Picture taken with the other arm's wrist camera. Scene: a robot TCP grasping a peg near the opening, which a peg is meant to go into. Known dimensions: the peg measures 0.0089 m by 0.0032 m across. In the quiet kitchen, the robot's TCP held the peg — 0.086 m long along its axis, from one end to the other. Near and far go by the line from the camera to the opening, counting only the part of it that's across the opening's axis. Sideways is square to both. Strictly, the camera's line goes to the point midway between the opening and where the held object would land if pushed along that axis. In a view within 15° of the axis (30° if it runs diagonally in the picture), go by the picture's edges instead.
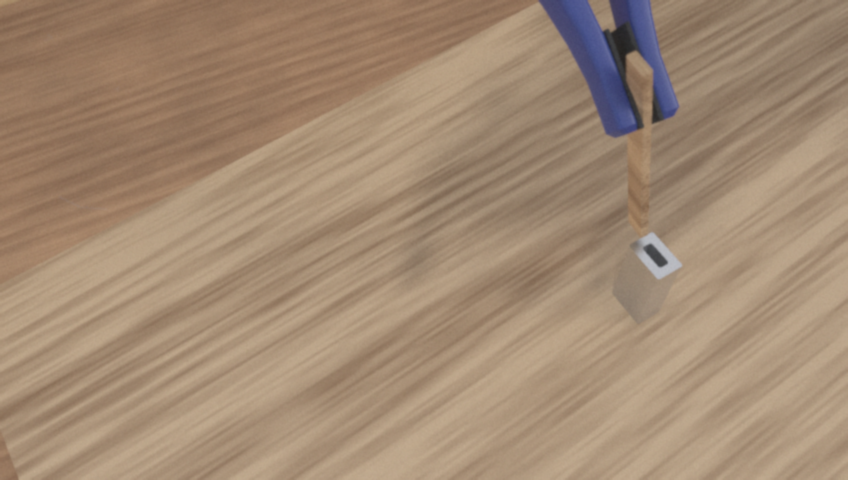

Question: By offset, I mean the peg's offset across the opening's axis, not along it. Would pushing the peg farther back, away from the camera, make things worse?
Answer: Yes
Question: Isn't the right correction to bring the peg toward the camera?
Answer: Yes
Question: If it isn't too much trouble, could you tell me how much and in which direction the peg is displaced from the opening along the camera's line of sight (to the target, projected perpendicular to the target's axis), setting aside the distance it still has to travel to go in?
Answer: 6.3 mm away from the camera
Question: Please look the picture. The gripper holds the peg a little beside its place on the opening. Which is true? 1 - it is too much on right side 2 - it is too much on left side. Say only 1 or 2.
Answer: 2
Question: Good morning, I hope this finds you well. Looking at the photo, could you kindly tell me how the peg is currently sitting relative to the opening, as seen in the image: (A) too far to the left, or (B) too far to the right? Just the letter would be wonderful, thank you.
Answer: A
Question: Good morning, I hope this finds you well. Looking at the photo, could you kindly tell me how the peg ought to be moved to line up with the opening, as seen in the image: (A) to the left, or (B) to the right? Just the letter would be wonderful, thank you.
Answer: B
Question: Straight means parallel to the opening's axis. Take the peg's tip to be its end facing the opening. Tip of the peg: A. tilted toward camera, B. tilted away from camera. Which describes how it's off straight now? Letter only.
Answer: B
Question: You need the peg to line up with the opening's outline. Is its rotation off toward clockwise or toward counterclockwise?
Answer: It's off toward clockwise.
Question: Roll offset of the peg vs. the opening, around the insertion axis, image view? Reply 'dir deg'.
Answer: cw 8
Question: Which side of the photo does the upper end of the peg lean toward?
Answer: The left.
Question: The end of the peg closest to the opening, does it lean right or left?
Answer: It leans right.
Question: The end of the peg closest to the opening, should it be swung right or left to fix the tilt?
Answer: It should be swung left.
